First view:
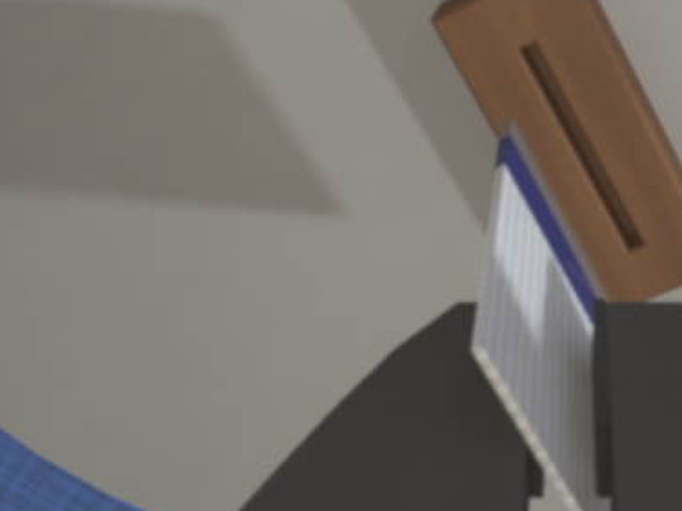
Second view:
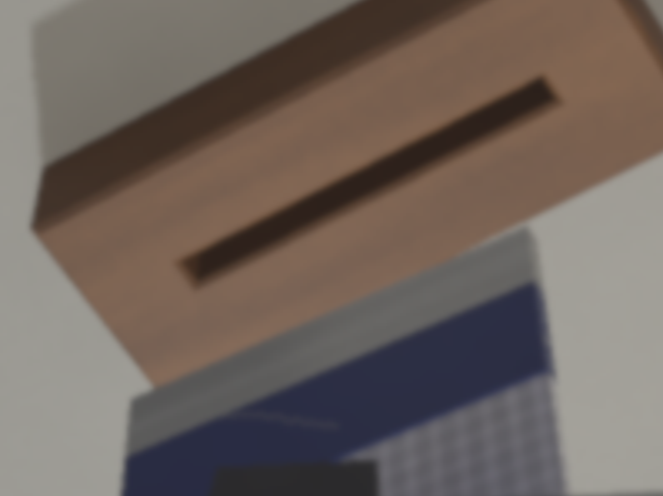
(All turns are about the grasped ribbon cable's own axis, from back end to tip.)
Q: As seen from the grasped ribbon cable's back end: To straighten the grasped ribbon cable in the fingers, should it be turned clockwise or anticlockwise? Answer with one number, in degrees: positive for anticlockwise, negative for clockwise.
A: -26
